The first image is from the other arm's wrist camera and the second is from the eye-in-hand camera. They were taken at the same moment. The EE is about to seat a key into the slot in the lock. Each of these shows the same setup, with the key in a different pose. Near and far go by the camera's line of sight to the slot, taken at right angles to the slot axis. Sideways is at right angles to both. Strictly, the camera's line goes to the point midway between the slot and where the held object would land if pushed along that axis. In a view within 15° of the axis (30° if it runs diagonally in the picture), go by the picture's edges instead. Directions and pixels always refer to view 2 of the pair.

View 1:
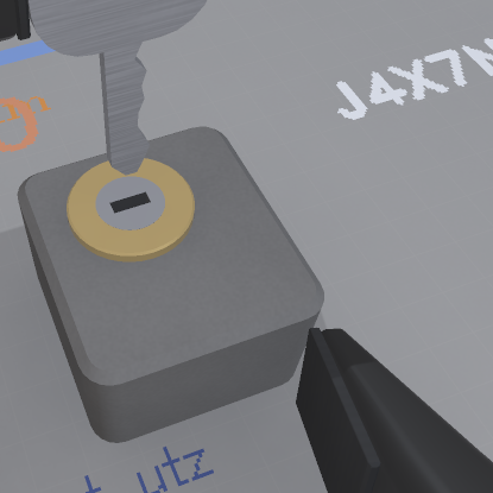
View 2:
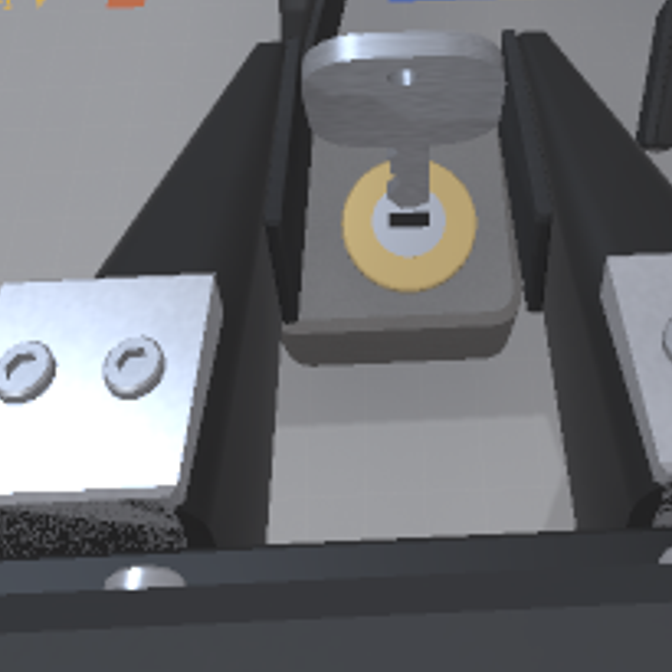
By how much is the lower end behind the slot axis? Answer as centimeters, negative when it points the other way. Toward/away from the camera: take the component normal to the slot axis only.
0.0

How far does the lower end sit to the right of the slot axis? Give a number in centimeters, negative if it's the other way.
0.0

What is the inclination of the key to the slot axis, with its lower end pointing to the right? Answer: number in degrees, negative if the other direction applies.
0

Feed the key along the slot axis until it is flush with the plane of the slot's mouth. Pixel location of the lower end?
(408, 220)

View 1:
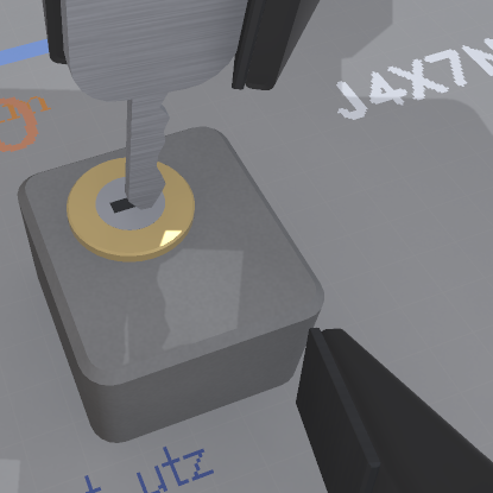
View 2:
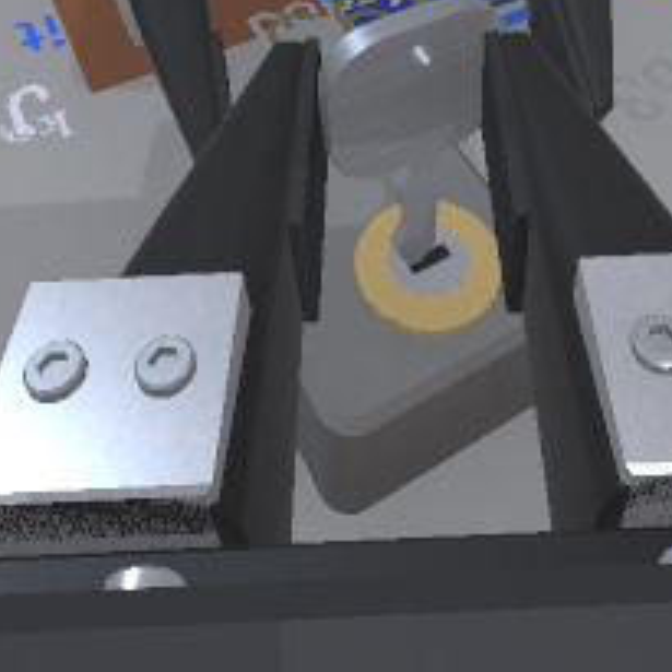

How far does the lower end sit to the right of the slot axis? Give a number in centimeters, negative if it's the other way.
-0.3

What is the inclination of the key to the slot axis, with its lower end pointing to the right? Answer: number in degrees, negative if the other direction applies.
2

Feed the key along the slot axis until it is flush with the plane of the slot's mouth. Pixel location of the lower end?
(412, 257)

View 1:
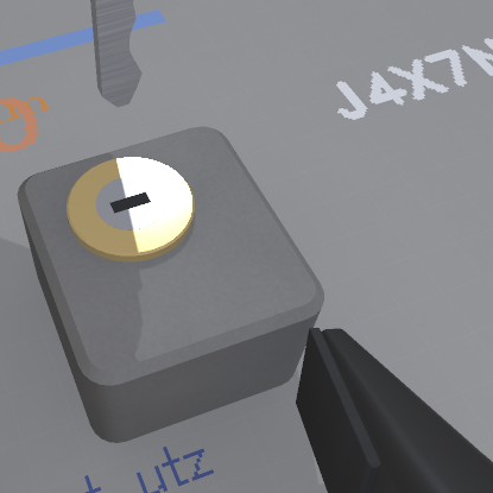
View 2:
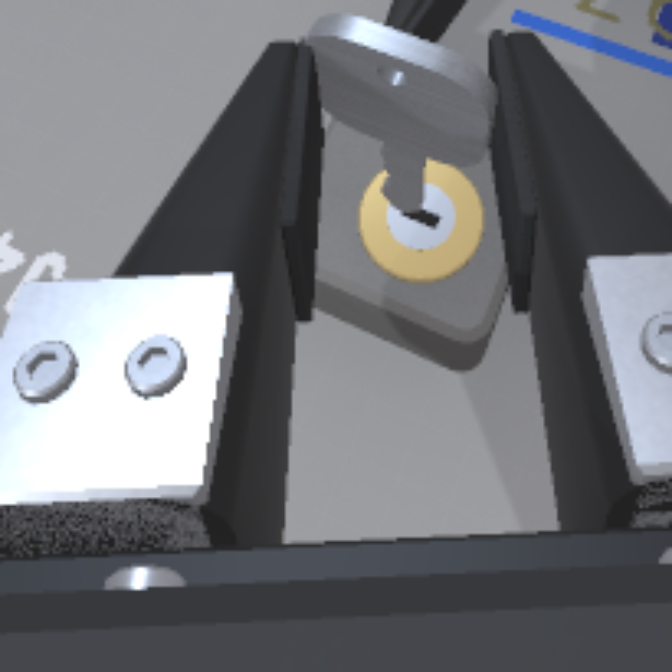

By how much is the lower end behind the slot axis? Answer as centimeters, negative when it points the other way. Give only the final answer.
-0.5

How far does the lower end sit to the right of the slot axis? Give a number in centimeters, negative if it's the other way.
-0.3

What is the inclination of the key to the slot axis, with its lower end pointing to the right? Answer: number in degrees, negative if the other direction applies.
0

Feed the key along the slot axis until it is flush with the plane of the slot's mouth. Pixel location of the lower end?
(404, 241)

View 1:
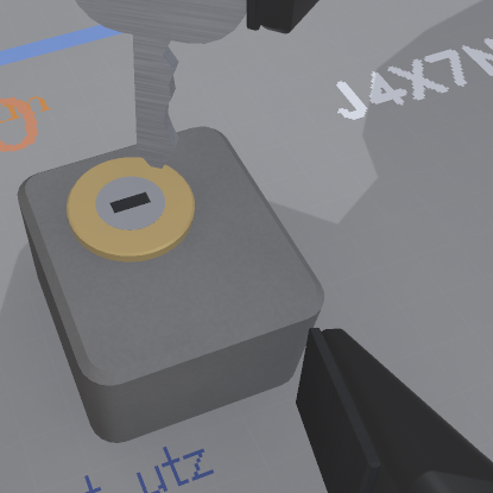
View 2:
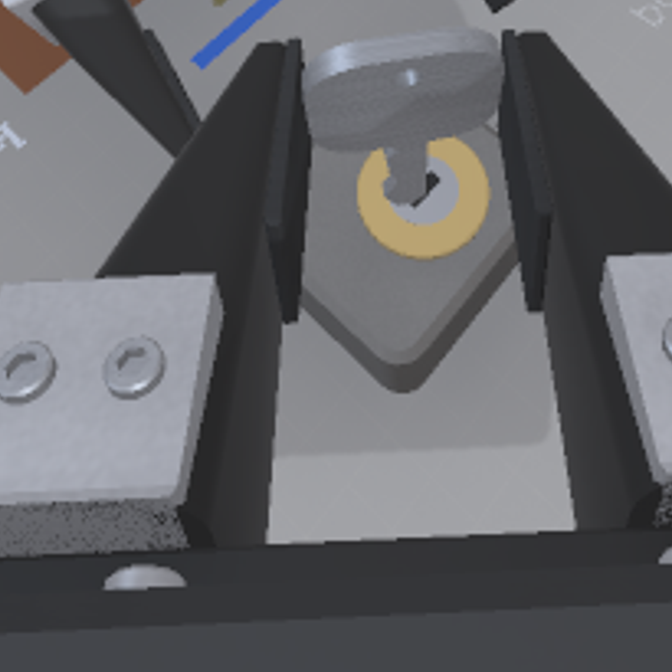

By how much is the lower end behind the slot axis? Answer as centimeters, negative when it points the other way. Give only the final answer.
-0.4

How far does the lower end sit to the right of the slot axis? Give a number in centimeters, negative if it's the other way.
-0.3

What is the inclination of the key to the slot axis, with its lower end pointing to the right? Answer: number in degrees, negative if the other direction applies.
-1

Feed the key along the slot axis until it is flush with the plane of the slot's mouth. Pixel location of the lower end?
(404, 214)

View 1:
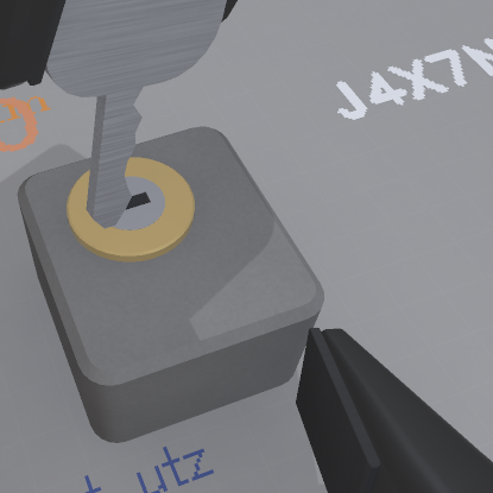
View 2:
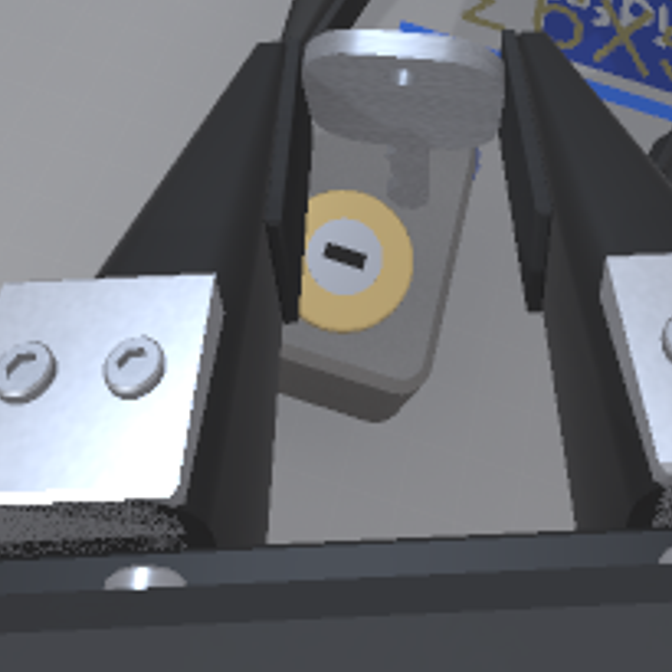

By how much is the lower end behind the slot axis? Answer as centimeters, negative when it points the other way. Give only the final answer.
1.0

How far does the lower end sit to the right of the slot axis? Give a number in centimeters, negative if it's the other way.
0.6

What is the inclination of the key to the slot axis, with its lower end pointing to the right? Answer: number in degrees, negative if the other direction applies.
10

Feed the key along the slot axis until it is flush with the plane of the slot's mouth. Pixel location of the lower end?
(399, 219)

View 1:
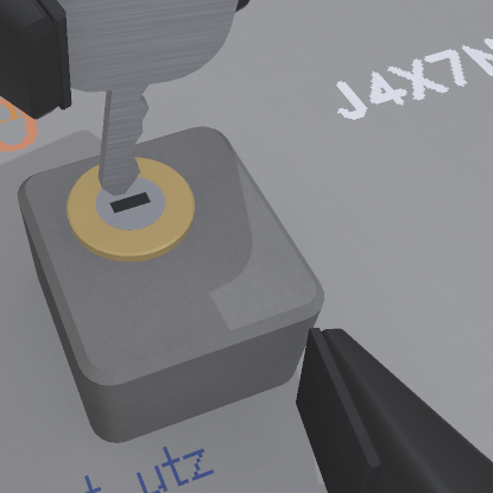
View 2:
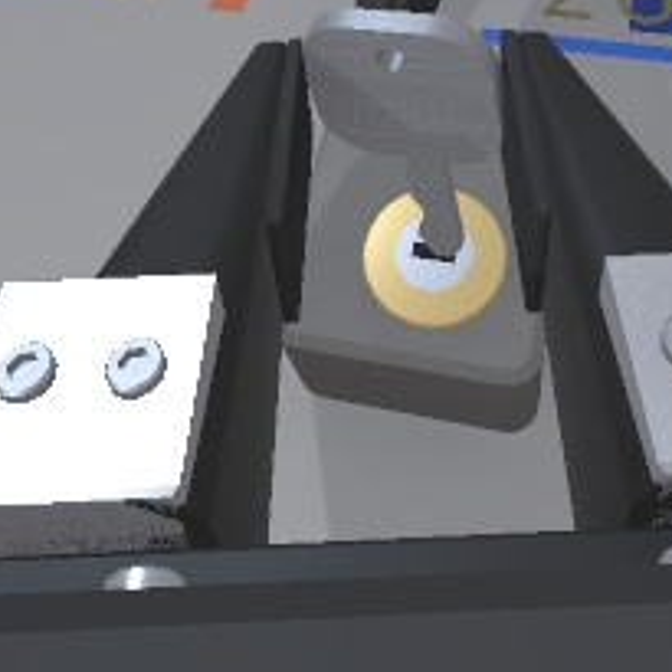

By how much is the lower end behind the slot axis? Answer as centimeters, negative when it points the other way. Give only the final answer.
-0.1

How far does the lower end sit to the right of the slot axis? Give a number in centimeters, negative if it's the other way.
0.2

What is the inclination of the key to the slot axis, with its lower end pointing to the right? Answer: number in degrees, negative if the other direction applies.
4

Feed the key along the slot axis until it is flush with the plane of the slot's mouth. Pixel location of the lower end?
(445, 258)
